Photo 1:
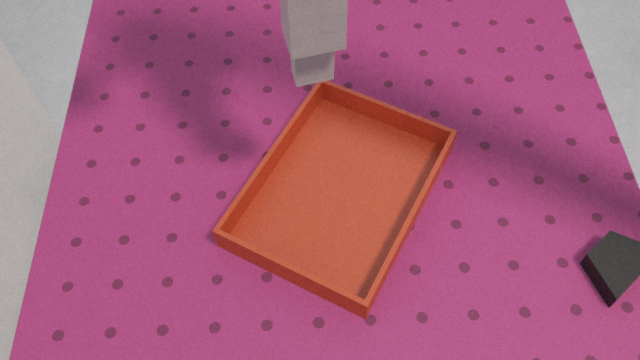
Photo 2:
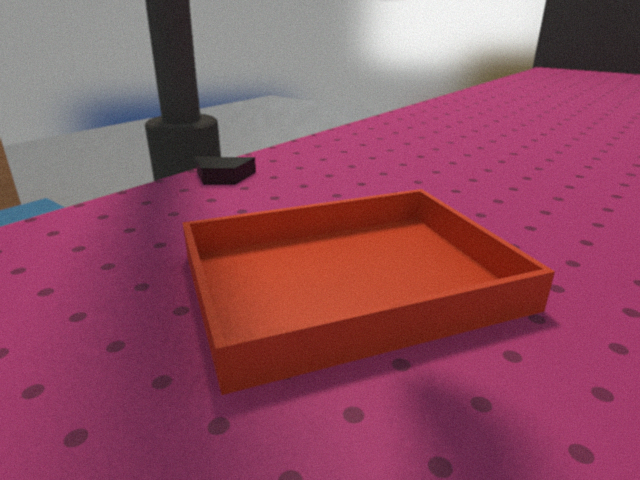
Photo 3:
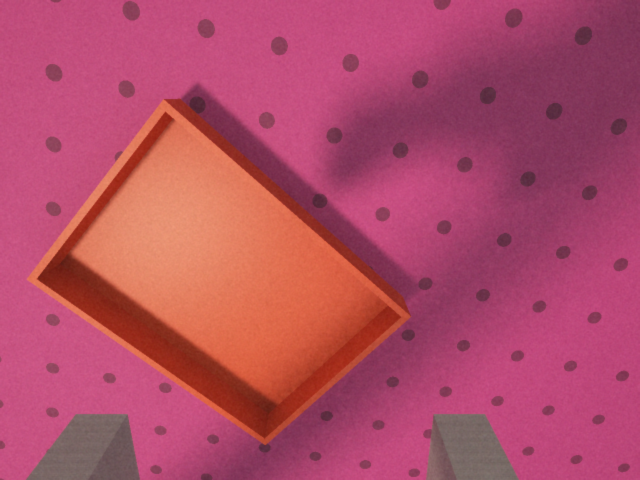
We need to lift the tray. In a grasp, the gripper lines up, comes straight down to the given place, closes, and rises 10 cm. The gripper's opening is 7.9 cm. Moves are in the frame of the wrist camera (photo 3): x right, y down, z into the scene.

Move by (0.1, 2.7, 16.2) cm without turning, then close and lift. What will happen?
It's held firmly, and lifts cleanly.

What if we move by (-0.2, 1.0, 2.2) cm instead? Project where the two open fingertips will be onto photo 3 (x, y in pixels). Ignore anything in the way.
(159, 444) and (403, 444)

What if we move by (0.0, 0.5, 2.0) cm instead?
(163, 432) and (412, 433)

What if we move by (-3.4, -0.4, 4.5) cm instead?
(97, 378) and (307, 378)
